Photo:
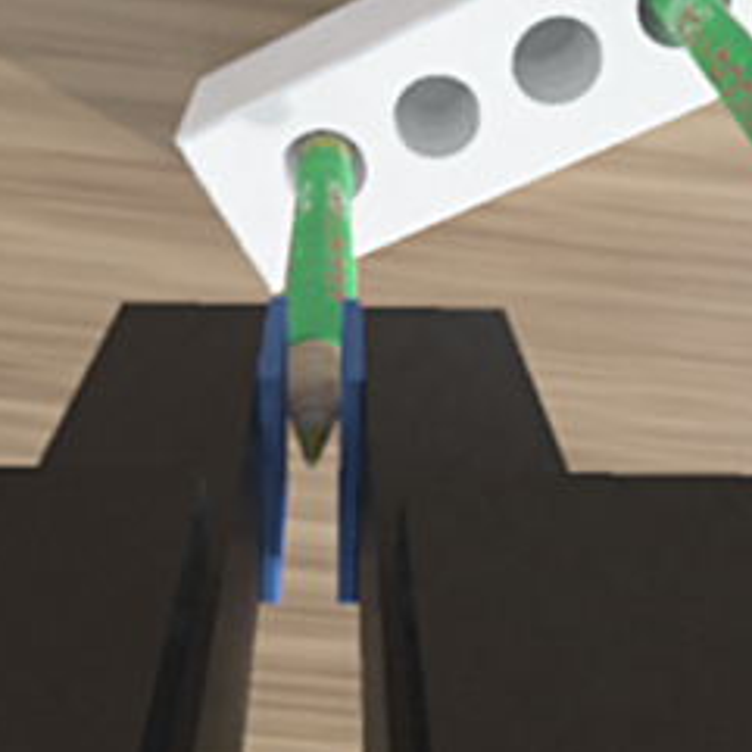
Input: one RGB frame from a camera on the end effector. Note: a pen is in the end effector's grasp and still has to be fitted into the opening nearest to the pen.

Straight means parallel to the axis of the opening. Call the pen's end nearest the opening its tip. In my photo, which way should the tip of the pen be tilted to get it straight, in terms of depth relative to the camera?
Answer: Toward the camera
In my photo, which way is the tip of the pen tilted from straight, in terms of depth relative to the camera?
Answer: Away from the camera
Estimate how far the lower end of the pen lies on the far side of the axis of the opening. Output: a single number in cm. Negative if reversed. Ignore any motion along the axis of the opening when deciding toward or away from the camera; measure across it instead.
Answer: -0.43
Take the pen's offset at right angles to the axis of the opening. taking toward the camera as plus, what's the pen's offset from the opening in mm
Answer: +4.3 mm
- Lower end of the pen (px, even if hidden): (324, 157)
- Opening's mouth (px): (323, 170)
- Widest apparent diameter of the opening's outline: 89 px
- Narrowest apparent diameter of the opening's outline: 82 px
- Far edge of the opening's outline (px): (319, 210)
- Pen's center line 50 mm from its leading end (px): (320, 252)
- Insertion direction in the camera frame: [0.00, -0.55, 0.84]
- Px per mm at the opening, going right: 5.9
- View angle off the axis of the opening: 24.3°
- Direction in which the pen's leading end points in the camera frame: [-0.04, -0.39, 0.92]
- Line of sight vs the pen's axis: 13.0°
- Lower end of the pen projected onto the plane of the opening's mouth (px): (326, 146)
